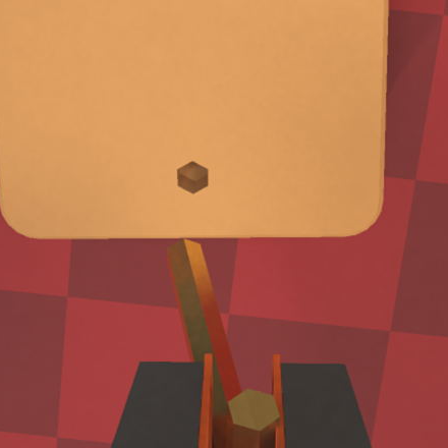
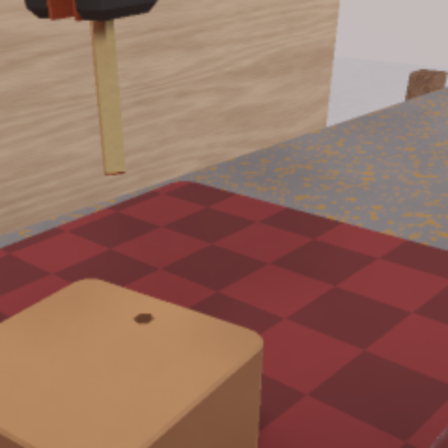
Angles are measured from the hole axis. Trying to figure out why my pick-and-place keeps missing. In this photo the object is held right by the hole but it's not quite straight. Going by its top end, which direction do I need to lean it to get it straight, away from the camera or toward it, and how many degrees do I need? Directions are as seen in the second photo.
Toward the camera, 20°
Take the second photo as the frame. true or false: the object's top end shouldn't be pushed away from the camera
true
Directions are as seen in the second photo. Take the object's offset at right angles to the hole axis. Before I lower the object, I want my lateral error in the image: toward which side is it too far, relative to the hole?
The left.
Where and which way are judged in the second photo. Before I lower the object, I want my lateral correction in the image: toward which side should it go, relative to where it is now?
The right.
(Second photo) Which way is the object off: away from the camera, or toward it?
toward
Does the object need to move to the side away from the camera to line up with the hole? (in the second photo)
Yes
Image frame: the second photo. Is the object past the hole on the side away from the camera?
No
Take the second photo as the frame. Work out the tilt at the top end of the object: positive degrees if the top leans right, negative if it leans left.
+2°
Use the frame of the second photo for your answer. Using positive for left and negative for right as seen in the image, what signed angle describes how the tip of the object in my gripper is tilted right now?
2°
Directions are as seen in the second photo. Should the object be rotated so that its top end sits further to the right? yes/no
no
